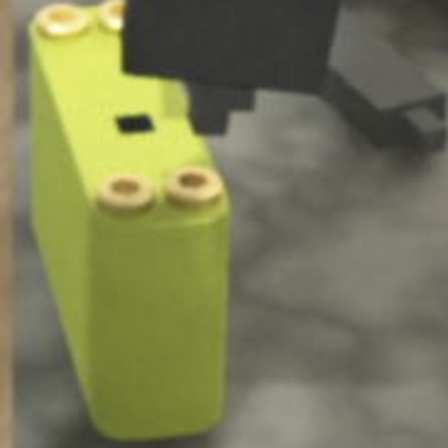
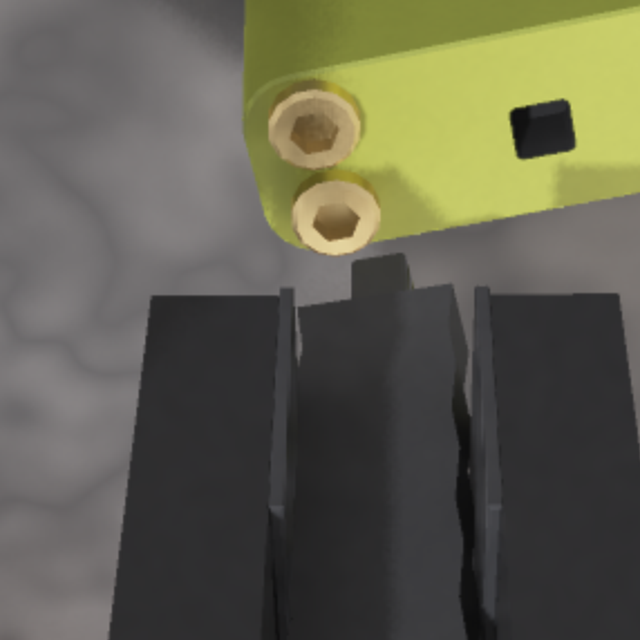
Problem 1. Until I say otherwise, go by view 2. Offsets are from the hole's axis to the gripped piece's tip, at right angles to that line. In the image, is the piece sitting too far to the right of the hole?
No
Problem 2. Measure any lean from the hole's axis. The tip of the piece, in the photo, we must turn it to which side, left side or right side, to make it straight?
left
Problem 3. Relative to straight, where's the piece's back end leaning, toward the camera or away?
It's leaning away from the camera.
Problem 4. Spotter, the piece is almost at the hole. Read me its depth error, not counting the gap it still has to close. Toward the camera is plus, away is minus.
-6 mm
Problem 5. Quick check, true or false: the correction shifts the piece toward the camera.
True
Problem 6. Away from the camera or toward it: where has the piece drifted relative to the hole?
Away from it
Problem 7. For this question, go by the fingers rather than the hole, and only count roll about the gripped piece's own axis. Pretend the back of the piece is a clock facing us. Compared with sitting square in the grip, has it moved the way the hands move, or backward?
It has moved backward, 11.3°.
